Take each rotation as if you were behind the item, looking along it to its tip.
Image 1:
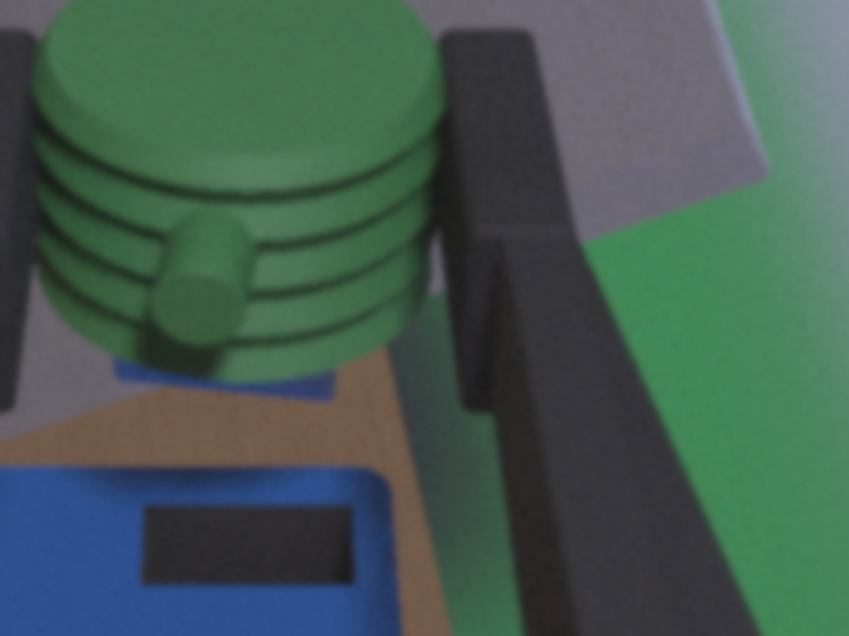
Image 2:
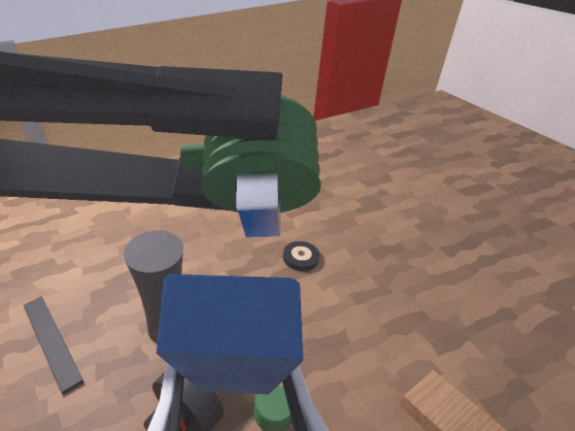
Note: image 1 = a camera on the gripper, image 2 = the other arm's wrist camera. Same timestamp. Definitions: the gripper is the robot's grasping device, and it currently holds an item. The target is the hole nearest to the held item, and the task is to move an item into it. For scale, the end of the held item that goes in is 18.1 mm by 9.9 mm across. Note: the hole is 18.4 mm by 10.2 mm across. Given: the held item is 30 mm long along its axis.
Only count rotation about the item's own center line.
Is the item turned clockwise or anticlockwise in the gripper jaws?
clockwise

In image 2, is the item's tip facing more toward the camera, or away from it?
toward
